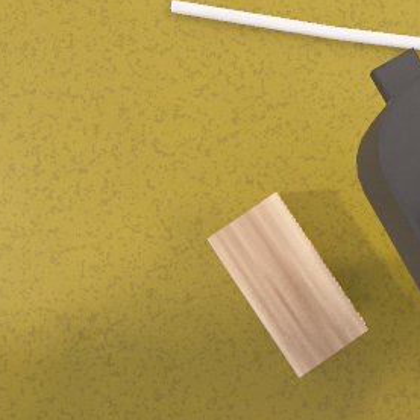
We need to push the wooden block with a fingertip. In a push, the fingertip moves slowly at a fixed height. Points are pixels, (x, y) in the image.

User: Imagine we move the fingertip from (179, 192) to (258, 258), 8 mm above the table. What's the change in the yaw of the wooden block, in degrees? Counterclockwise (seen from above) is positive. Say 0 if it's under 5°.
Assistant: 0
